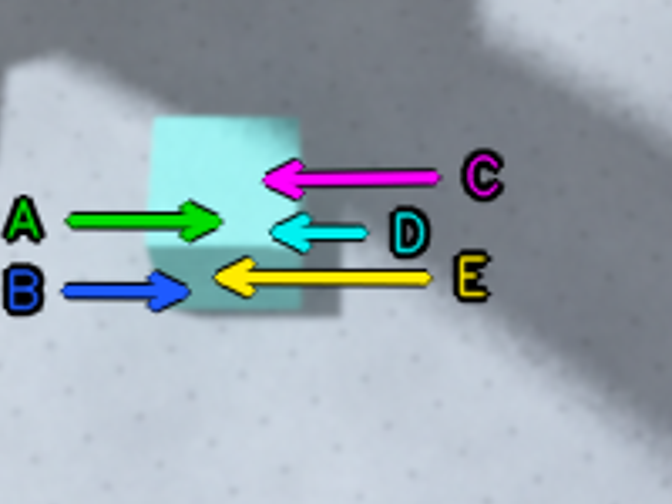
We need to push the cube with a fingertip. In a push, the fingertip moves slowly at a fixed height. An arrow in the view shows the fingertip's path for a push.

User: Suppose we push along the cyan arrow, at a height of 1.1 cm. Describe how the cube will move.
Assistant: It slides along with almost no turn.
